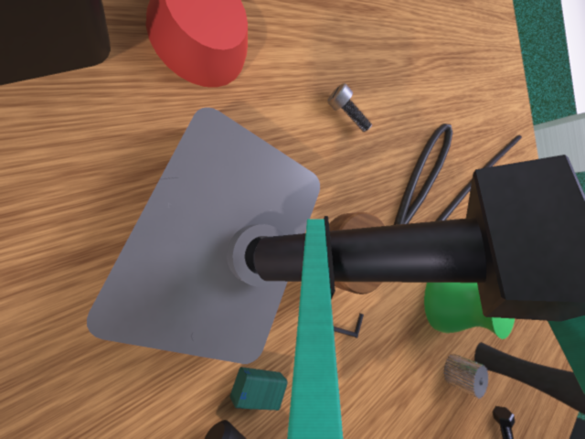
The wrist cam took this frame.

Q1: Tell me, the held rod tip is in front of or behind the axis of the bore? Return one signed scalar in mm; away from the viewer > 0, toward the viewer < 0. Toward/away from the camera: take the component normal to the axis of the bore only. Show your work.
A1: Leading end at (263, 258), bore at (263, 255)
Gap along the axis ≈ 14.3 mm
Pushed straight in, it lands at (248, 255)
Its miss has a component of 13.8 px toward the viewer
Scale that way ≈ 2.25 px/mm
Offset = 13.8 / 2.25 = 6.1 mm
=> -6.1
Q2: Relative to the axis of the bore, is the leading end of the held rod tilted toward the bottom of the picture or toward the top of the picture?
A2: Down
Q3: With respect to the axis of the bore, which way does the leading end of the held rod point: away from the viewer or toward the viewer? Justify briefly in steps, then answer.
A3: If it were straight, the held rod would be seen about 25° from end-on
It's seen about 55° from end-on
Its tail end leans 55 - 25 = 30° away from the viewer, so its leading end points toward the viewer
=> Toward
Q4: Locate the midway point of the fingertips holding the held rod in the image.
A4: (424, 231)
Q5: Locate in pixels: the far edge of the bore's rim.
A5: (279, 259)
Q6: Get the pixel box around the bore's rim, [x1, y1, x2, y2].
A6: [244, 235, 280, 274]
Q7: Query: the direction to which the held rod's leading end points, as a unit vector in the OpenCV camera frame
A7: [-0.87, 0.11, 0.47]
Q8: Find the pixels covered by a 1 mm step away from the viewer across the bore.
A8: 2.2
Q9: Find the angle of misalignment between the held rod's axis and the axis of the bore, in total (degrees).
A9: 31
